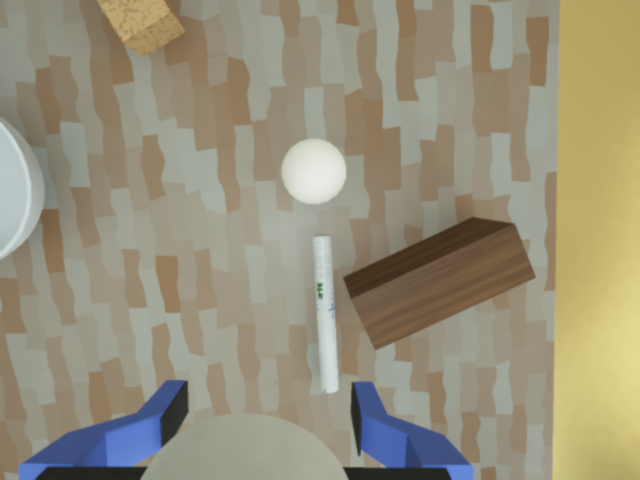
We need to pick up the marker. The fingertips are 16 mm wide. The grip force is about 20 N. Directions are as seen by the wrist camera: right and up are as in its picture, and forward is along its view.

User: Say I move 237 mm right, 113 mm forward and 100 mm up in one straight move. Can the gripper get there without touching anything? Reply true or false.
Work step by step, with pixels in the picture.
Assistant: Path of the gripper's tip: [270, 396] to [587, 207]
Height above the table: 152 mm to 31 mm
After 200 mm, a finger hits the block at [470, 254].
Answer: false

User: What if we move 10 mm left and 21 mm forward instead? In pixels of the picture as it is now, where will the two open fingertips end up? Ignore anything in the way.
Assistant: [185, 378] and [329, 379]

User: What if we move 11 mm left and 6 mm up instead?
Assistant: [165, 384] and [327, 385]
